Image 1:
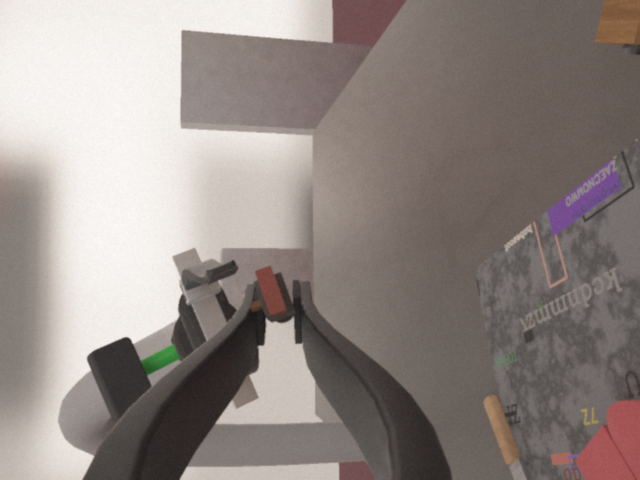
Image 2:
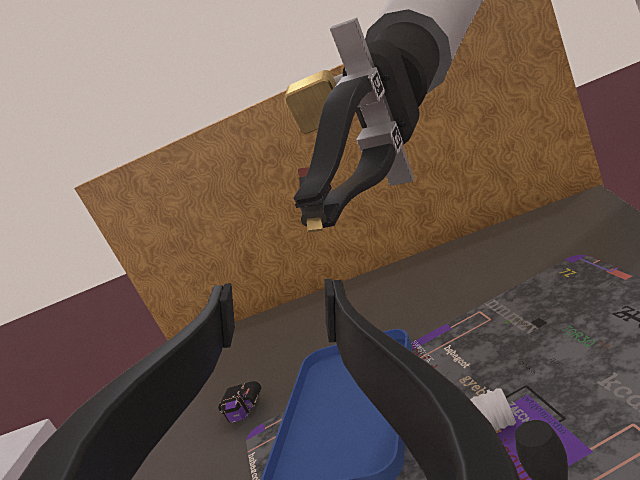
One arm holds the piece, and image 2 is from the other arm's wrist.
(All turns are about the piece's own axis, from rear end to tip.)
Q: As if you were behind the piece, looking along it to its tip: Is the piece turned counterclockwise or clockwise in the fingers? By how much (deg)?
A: 17° counterclockwise

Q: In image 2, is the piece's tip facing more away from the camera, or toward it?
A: Toward
